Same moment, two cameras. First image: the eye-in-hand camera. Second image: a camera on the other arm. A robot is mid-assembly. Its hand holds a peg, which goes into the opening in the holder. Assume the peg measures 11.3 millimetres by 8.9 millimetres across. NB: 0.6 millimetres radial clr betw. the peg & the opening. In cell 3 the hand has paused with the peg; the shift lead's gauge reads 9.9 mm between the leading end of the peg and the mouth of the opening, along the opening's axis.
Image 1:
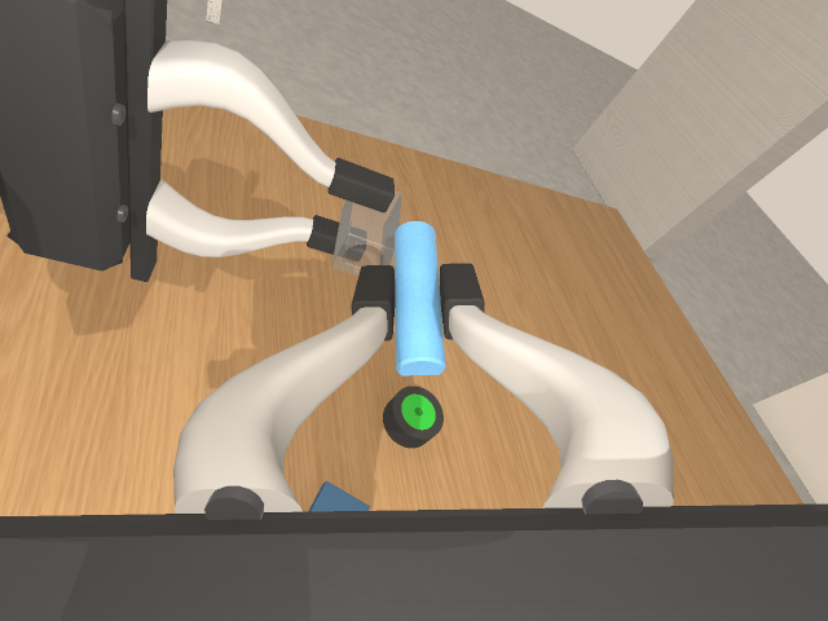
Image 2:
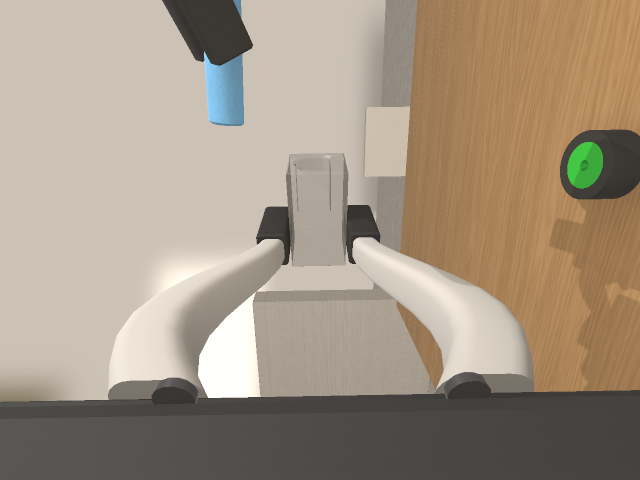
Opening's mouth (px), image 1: (364, 260)
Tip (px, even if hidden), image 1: (414, 233)
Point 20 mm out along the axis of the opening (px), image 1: (358, 307)
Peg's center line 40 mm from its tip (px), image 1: (420, 365)
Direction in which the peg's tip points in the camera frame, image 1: [-0.03, -0.85, 0.53]
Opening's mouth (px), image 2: (316, 162)
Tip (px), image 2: (229, 123)
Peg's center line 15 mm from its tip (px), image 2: (226, 64)
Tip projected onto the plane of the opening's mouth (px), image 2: (234, 156)
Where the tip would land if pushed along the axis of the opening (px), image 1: (415, 211)
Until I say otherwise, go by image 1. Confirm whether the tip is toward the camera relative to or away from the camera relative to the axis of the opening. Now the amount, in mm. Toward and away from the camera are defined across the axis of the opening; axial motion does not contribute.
Toward, 21.4 mm
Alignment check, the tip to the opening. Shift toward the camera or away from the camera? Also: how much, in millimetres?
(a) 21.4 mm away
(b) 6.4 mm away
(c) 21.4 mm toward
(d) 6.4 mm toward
a
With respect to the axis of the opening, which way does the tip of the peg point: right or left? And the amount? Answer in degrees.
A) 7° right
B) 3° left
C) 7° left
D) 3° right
B
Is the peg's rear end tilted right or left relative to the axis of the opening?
Right
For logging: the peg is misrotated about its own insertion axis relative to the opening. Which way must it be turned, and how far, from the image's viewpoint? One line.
clockwise 24 degrees
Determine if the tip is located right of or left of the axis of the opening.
Right
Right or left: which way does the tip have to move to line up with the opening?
Left
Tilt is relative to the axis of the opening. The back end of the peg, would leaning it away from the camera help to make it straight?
No
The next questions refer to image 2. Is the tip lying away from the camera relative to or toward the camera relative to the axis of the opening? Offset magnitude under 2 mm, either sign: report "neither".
Away
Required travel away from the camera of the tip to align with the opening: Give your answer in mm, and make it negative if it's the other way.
-9.3
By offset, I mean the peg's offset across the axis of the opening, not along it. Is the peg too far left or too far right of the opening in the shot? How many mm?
Left, 24.1 mm
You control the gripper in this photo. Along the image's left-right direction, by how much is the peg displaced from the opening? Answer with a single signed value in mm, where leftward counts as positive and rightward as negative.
+24.1 mm
